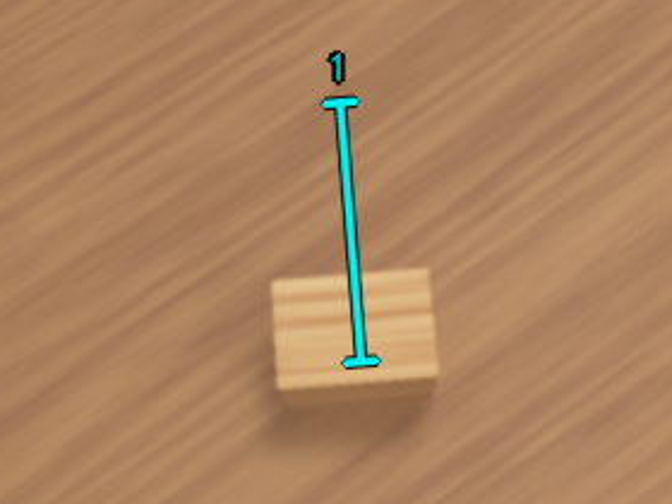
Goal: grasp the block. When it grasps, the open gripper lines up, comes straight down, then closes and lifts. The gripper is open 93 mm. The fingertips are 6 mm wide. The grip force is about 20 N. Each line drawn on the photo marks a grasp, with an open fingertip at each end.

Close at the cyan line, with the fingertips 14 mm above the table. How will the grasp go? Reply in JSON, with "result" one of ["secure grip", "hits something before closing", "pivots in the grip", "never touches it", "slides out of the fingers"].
{"result": "hits something before closing"}
